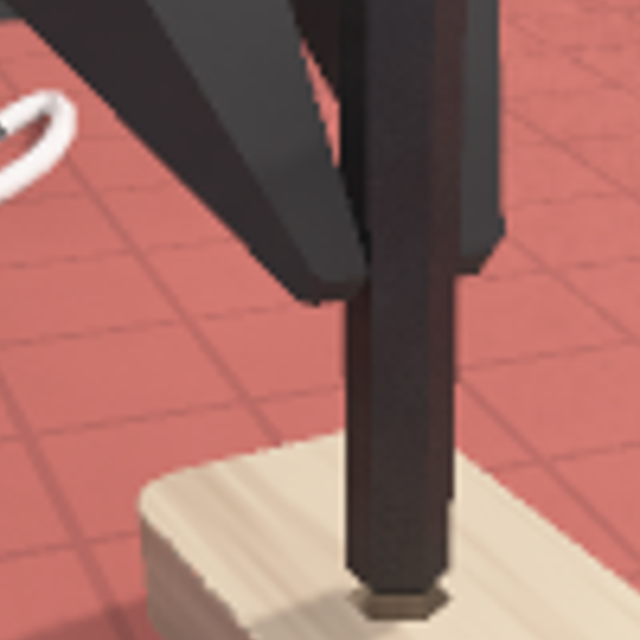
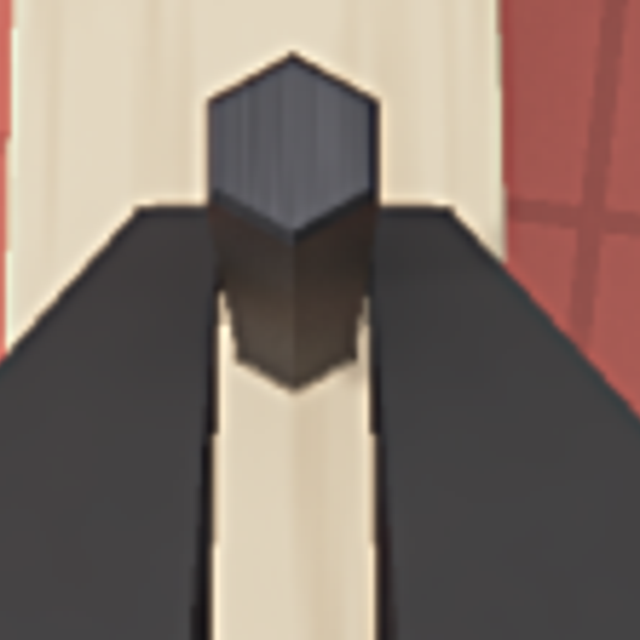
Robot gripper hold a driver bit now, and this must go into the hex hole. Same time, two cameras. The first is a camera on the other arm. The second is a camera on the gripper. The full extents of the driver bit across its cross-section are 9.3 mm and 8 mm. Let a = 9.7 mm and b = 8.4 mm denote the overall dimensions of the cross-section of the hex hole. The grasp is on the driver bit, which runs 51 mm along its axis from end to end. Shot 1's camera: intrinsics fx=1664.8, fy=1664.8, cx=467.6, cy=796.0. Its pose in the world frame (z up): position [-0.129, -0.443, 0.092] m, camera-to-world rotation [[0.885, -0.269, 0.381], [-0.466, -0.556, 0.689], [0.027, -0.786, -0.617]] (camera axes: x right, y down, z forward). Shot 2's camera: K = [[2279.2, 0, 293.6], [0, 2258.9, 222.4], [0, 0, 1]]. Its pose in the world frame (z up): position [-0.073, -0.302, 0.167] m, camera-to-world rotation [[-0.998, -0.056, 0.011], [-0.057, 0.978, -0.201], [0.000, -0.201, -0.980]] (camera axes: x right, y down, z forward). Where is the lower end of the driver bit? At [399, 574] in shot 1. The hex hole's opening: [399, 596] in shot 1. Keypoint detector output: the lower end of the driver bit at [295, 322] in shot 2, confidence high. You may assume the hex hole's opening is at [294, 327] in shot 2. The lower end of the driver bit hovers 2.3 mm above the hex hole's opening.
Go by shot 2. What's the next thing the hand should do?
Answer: It's lined up and straight, so push it straight in.
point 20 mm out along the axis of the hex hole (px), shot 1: [399, 389]
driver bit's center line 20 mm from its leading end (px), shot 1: [400, 363]
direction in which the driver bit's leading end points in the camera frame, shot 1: [-0.03, 0.79, 0.62]
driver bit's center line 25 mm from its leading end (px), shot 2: [294, 252]
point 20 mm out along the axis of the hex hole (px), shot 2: [294, 275]
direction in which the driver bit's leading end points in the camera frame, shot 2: [0.00, 0.20, 0.98]
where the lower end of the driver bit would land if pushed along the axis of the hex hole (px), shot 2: [295, 328]
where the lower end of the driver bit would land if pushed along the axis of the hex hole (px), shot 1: [399, 596]
